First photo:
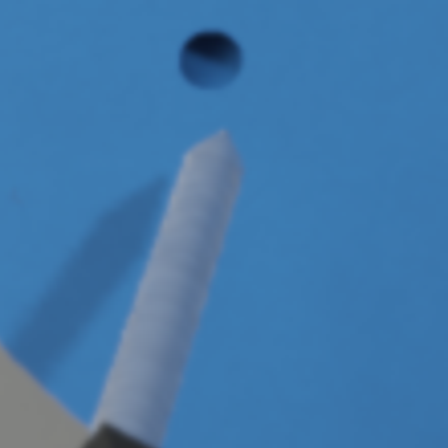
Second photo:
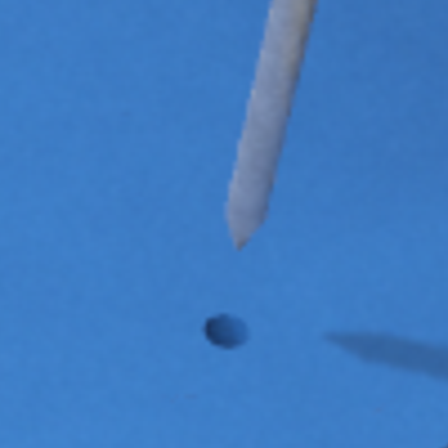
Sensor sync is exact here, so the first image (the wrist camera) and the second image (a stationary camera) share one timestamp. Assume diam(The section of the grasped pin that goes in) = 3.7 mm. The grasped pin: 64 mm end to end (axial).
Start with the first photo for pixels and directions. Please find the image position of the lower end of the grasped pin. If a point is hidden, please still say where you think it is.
(224, 133)

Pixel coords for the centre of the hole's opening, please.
(210, 60)

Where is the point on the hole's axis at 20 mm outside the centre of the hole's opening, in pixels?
(219, 202)

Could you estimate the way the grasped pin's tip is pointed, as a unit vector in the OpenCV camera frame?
[0.16, -0.54, 0.83]

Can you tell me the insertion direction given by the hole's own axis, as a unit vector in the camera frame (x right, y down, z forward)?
[0.01, -0.59, 0.81]

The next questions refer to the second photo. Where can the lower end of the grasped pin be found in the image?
(237, 247)

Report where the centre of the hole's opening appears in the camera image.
(226, 331)

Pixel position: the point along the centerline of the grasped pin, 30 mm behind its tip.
(283, 51)

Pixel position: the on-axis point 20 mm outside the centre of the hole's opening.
(252, 182)

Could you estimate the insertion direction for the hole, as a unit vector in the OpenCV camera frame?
[-0.04, 0.66, 0.75]

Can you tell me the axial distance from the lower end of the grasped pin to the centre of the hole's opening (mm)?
10.8 mm

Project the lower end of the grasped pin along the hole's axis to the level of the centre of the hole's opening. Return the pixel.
(224, 326)

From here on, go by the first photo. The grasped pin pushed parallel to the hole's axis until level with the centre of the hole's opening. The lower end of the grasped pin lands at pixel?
(220, 60)

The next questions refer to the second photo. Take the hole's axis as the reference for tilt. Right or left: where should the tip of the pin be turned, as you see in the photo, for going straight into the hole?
right

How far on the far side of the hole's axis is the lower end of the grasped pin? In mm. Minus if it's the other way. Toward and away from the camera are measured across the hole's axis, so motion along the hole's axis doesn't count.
0.5

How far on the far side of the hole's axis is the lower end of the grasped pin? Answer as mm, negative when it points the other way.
0.5

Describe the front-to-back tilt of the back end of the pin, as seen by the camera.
Leaning toward the camera

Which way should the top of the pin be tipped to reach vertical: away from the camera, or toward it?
away
